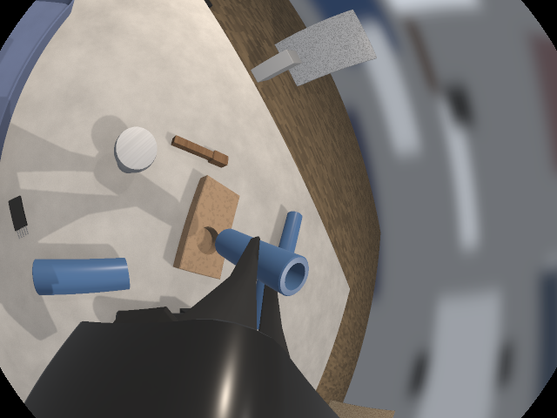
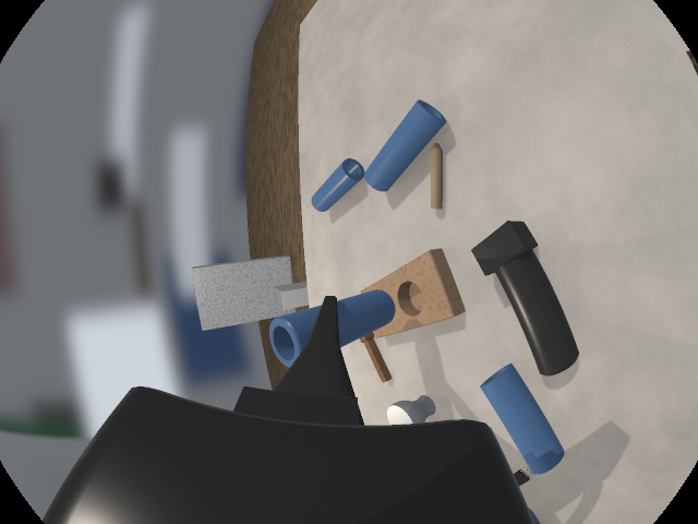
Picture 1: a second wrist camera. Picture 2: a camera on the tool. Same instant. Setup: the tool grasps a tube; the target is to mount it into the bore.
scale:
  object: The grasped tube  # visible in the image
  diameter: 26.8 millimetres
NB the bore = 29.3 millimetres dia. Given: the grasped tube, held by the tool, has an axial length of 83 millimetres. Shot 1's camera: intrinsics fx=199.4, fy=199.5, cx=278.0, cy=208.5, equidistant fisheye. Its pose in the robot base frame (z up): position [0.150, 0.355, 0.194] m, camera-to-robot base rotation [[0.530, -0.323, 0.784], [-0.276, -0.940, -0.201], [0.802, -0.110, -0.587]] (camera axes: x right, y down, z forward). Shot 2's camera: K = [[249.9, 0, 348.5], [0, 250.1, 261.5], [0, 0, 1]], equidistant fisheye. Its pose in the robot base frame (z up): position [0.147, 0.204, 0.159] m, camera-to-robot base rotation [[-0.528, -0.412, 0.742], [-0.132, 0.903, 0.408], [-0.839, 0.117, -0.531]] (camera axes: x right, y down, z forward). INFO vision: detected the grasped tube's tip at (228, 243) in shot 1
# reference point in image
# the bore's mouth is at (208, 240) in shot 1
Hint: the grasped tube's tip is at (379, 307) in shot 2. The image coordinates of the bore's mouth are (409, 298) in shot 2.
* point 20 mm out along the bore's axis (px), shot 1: (219, 240)
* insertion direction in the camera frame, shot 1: [-0.80, 0.11, 0.59]
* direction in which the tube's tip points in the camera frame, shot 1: [-0.67, -0.12, 0.73]
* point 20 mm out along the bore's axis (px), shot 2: (391, 304)
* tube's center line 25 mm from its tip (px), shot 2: (357, 316)
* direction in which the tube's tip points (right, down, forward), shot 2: [0.65, -0.08, 0.76]
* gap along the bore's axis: 33.9 mm
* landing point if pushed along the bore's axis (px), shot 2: (411, 298)
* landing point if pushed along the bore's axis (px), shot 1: (208, 242)
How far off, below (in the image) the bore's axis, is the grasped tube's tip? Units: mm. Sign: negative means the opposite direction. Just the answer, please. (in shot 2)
-0.3
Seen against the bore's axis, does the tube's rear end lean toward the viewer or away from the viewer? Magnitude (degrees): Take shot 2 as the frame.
17° toward
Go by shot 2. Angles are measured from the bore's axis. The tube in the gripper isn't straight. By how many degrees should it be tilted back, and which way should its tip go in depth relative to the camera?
17°, tip toward the camera
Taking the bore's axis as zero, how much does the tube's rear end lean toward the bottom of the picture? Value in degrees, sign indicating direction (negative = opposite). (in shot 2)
4
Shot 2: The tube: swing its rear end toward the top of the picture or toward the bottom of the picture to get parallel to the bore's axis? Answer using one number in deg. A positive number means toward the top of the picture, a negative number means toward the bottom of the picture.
4
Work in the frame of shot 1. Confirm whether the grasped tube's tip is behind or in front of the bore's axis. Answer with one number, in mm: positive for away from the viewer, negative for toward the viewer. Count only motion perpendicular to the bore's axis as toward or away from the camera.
-0.4
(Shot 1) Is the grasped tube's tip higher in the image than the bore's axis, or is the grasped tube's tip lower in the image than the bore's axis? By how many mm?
2.0 mm lower
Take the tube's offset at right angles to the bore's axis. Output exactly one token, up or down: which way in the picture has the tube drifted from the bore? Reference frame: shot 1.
down
